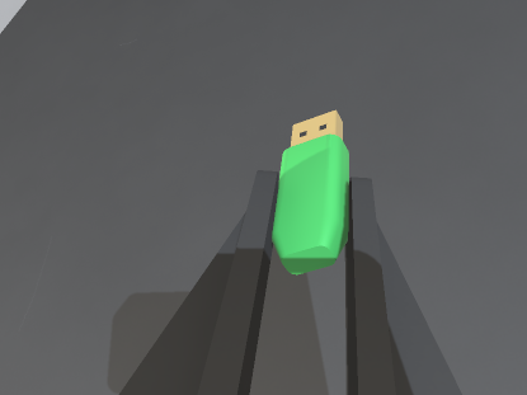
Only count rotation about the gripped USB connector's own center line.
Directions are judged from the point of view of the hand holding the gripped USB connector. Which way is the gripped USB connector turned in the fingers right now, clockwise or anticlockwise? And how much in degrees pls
28.3 degrees anticlockwise
